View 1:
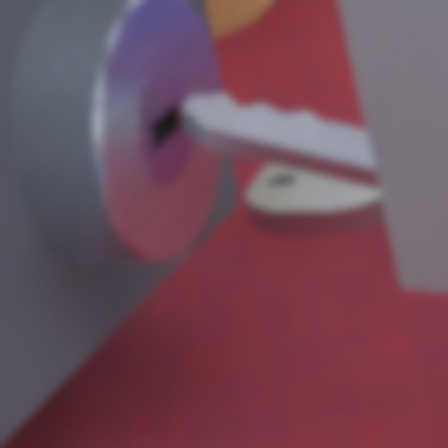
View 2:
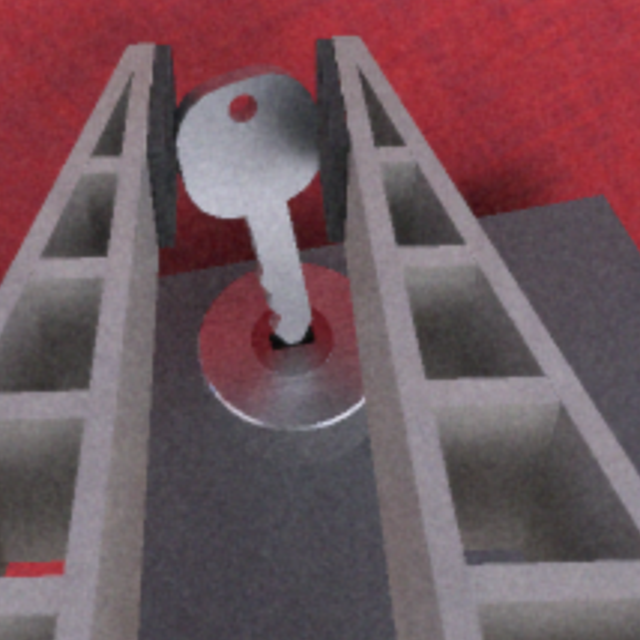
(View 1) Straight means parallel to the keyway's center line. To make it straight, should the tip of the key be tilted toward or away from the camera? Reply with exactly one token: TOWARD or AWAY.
AWAY
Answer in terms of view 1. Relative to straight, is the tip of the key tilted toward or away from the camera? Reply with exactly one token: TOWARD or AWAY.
TOWARD
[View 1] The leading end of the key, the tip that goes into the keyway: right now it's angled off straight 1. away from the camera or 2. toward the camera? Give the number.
2
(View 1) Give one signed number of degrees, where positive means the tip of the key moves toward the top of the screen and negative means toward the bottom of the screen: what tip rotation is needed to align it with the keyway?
-12
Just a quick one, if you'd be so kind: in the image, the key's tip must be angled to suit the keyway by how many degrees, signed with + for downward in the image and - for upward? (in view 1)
+12°
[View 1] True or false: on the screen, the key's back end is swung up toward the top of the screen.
False
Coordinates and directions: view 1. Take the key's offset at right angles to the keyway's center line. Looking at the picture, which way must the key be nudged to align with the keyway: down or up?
Down
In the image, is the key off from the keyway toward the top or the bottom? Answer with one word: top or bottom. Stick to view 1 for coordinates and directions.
top
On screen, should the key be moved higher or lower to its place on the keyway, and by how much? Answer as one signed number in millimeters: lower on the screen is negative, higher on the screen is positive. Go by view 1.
-1 mm
